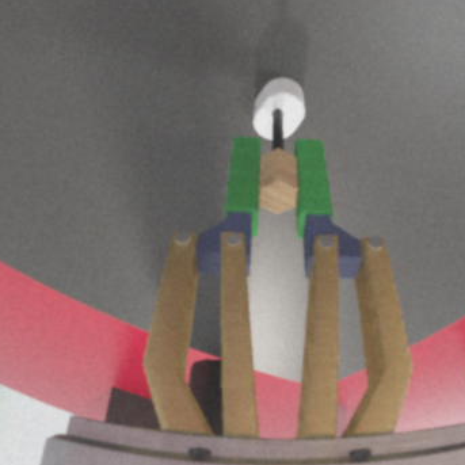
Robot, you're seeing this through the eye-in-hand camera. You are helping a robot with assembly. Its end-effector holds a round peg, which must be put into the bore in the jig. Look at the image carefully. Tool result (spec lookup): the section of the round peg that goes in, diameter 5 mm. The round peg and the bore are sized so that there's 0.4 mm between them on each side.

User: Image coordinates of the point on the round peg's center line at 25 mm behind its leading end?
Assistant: (277, 141)
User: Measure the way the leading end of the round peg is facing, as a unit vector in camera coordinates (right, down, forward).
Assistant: [0.03, -0.54, 0.84]
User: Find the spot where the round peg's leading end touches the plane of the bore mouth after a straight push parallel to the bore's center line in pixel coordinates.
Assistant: (277, 111)
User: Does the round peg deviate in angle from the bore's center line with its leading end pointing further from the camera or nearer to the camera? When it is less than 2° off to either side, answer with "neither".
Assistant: further
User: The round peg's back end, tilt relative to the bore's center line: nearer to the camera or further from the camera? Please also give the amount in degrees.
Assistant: 4.4° nearer
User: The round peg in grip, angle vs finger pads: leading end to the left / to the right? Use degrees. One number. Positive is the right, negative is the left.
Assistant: 0.6
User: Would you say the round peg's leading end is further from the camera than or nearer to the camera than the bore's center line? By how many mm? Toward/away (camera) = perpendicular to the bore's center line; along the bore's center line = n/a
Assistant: 2 mm nearer
